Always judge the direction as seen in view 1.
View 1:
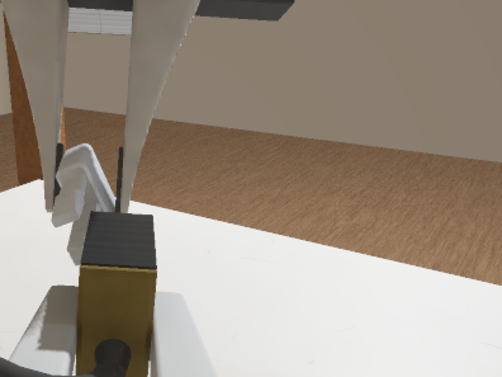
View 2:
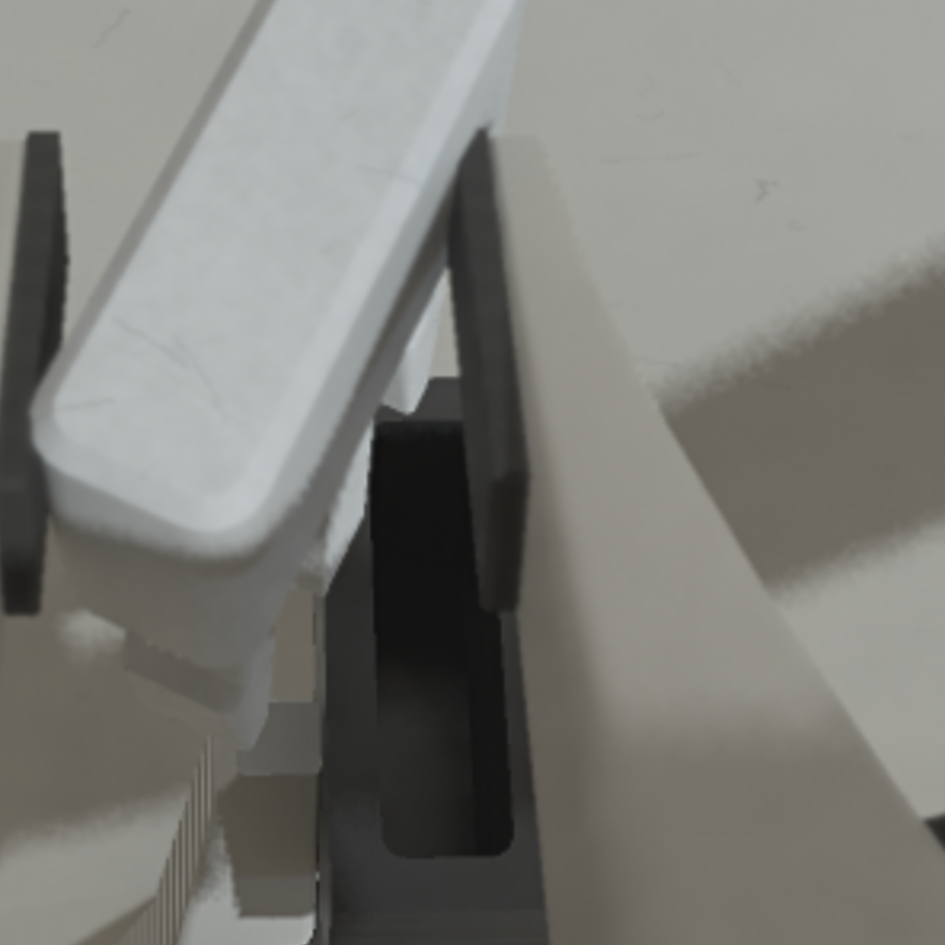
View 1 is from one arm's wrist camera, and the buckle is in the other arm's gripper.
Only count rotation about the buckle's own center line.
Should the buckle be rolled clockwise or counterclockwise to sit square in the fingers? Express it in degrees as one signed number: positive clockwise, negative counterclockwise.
+26.1
